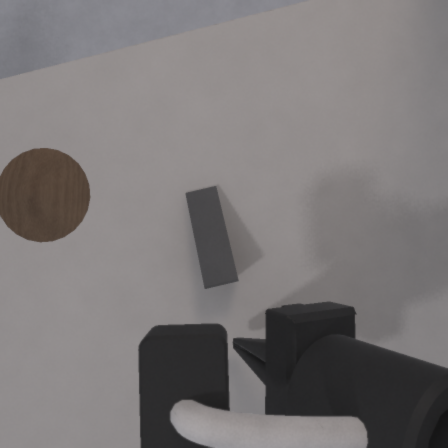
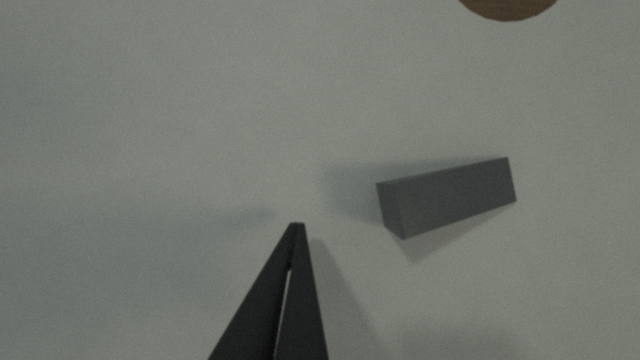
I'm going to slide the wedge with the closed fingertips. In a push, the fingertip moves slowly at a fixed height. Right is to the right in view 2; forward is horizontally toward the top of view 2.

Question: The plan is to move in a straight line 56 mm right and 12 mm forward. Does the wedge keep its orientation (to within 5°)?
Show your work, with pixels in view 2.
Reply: The push goes from (297, 225) to (398, 205).
In view 2, it goes mostly right.
The center of mass is at (434, 196). Projected to the push's height, it's at (440, 197).
The push's line passes through the center of mass.
Pushing right, through the center of mass, slides it with almost no turn.
Answer: Yes

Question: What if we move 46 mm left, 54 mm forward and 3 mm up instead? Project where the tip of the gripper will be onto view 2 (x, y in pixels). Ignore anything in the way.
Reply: (212, 127)
